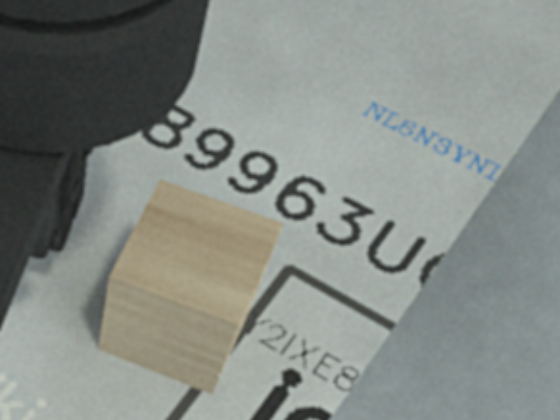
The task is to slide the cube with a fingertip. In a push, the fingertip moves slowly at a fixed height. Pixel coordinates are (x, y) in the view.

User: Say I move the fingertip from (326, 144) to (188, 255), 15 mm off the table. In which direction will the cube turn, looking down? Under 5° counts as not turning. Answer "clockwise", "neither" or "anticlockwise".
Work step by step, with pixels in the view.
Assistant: In the view, it goes mostly left.
The center of mass is at (186, 289).
The push's line passes above the center of mass.
Pushing left, above the center of mass, turns it counterclockwise.
Answer: anticlockwise
